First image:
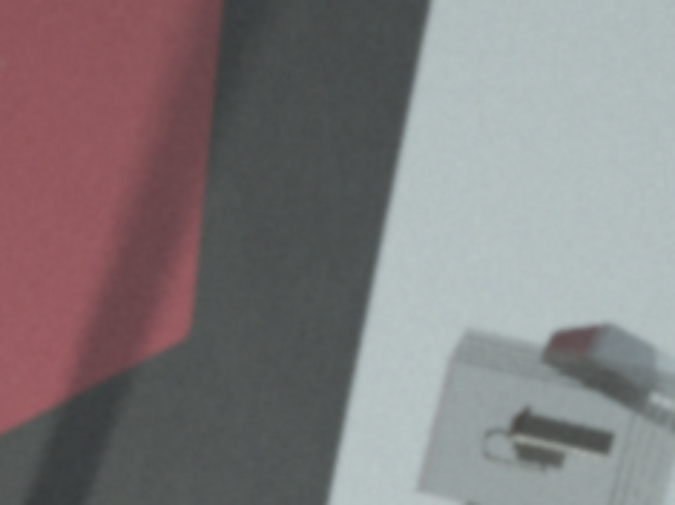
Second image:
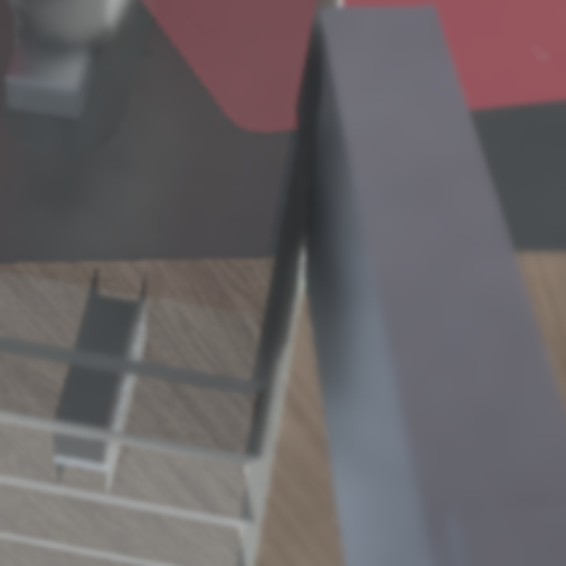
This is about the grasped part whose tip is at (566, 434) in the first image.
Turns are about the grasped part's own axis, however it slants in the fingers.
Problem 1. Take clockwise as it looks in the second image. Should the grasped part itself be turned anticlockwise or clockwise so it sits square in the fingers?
anticlockwise
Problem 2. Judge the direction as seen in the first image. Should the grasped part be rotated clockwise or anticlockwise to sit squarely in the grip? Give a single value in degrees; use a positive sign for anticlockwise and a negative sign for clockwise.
-12
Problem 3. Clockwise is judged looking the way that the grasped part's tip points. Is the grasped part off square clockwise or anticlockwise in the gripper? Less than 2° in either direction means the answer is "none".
clockwise
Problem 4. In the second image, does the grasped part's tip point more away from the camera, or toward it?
away
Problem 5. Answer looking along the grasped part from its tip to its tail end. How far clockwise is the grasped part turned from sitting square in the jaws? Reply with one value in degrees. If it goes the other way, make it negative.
-12
